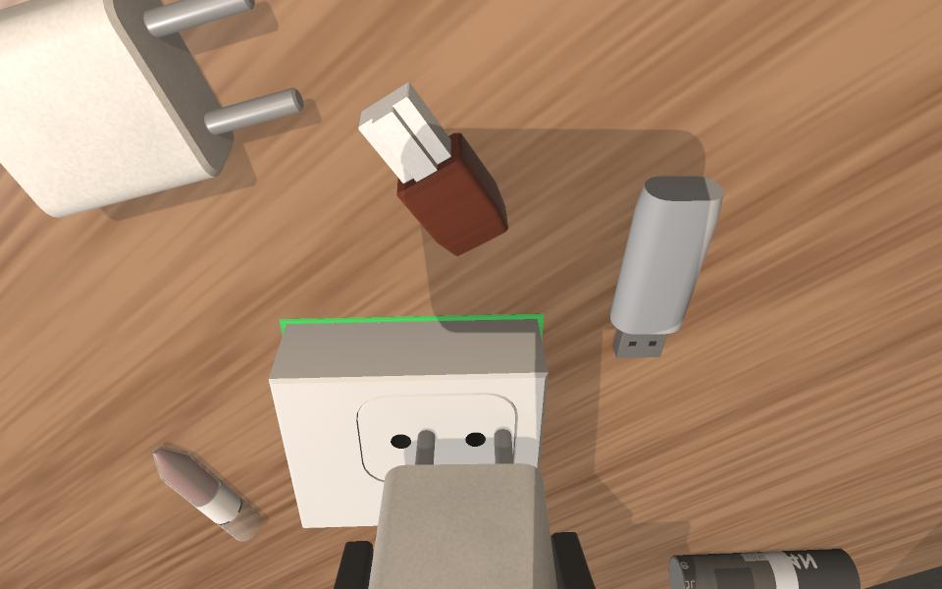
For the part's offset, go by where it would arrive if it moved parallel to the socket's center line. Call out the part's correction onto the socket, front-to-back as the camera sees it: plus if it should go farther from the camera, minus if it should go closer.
+3.6 mm

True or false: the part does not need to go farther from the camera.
False

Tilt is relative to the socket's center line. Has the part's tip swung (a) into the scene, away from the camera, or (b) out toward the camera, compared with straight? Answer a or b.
a

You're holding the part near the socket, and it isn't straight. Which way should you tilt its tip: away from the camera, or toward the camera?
toward

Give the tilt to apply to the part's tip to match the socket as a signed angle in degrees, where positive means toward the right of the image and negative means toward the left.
-2°

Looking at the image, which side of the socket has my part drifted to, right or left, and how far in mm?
Right, 6.6 mm
